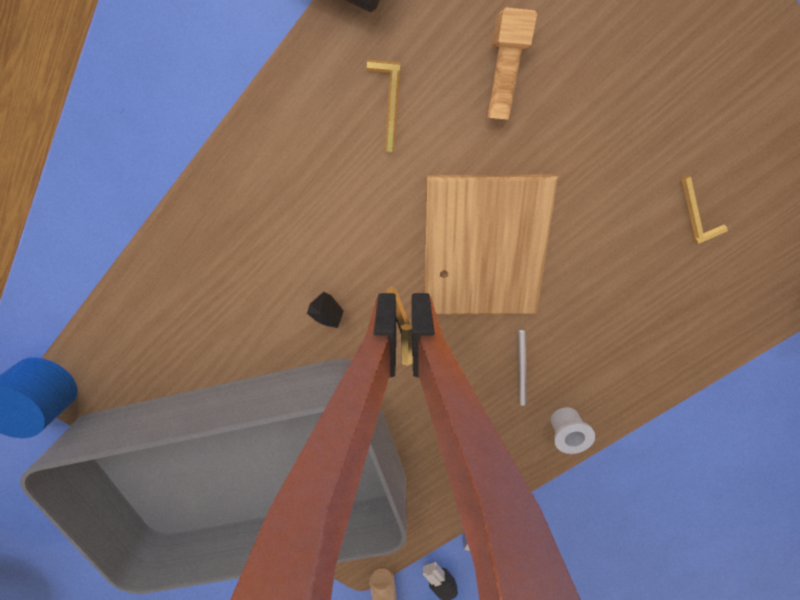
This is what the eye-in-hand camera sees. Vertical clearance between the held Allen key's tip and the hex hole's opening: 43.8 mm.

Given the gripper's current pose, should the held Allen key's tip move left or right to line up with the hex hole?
right

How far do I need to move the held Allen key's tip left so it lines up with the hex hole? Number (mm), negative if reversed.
-25

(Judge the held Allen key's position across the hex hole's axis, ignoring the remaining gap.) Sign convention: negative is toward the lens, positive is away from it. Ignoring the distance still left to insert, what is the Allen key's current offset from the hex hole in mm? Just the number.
-14

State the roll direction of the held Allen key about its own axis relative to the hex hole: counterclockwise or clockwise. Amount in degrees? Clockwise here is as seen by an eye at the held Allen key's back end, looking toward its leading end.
Can't tell exactly from this view: somewhere between 15° clockwise and 16° counterclockwise. I'd look again from closer, or from another side.

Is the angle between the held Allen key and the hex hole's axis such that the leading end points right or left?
left

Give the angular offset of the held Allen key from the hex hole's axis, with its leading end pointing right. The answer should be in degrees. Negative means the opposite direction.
-10

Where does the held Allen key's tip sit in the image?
(391, 290)

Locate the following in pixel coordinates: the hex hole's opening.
(444, 274)

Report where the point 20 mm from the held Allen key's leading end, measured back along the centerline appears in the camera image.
(399, 312)

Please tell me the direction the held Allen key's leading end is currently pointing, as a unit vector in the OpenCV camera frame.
[-0.17, -0.43, 0.89]

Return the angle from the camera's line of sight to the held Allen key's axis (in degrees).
26

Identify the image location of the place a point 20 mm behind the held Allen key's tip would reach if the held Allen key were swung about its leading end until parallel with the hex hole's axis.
(389, 313)

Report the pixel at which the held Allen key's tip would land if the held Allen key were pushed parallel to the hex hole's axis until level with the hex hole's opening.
(393, 254)
